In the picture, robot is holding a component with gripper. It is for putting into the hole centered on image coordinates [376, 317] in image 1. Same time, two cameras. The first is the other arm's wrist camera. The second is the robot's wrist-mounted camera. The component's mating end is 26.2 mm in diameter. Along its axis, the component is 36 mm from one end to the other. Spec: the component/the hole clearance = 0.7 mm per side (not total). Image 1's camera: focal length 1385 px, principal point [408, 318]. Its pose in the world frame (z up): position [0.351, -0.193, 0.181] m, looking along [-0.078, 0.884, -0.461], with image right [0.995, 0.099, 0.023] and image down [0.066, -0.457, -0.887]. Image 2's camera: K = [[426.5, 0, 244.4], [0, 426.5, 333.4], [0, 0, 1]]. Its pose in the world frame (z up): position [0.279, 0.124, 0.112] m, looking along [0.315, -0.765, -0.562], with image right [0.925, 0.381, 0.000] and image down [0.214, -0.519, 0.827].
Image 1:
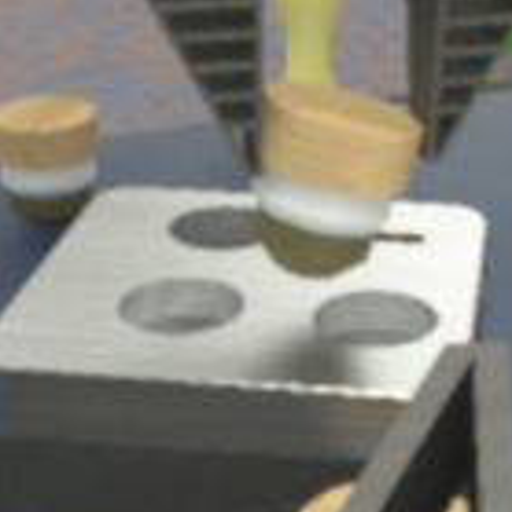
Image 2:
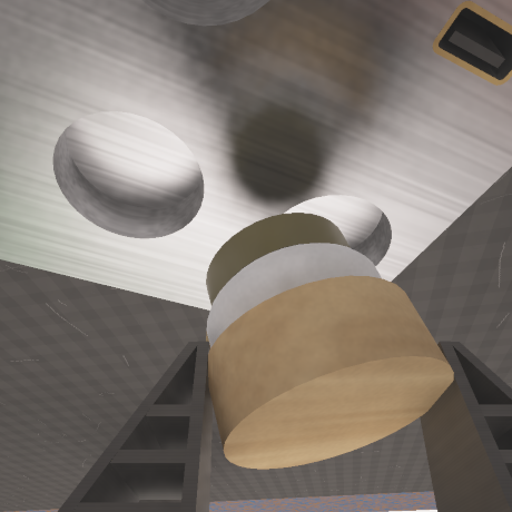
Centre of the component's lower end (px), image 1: [304, 266]
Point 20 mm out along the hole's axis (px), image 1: [377, 232]
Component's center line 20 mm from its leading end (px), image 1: [326, 180]
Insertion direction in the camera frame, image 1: [-0.02, 0.89, 0.46]
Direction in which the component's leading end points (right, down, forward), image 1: [-0.26, 0.89, 0.38]
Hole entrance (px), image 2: [326, 247]
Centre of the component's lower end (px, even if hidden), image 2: [267, 248]
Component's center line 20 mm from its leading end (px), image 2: [302, 333]
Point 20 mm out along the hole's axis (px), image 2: [337, 321]
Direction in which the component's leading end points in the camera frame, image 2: [-0.25, -0.80, 0.55]
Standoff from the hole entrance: 9.7 mm
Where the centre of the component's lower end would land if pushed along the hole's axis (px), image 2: [266, 214]
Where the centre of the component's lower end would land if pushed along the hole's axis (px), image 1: [304, 306]
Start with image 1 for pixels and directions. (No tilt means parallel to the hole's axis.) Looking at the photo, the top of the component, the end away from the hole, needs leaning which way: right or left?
left
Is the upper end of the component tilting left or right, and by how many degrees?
Right, 13.9 degrees
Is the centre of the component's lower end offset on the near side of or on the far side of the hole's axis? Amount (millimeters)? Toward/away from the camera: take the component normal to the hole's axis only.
5.4 mm to the far side
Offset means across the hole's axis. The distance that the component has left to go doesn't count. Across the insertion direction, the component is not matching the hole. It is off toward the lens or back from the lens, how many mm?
Back from the lens, 5.4 mm.
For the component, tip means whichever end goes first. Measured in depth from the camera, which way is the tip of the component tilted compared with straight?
Toward the camera
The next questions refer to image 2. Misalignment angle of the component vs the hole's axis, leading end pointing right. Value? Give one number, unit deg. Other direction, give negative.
-14.3
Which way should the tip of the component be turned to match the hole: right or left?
Right
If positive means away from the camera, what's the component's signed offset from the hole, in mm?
-11.3 mm
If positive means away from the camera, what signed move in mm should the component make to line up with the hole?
+11.3 mm
